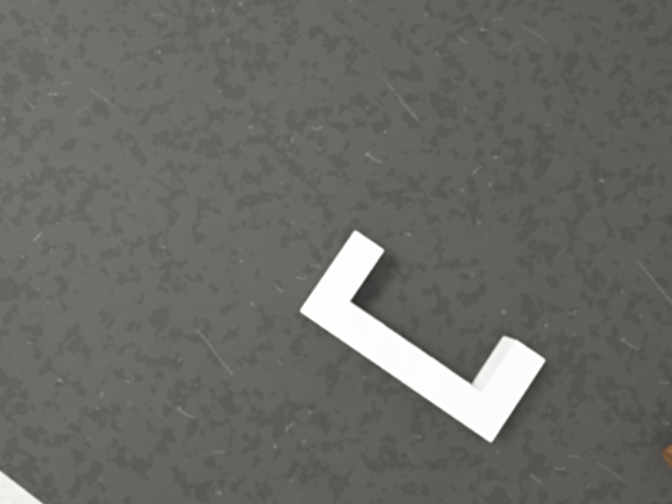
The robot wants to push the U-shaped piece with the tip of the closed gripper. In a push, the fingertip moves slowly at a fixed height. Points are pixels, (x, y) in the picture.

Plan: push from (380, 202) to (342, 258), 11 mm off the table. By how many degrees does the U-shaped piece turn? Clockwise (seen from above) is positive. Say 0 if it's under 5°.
-12
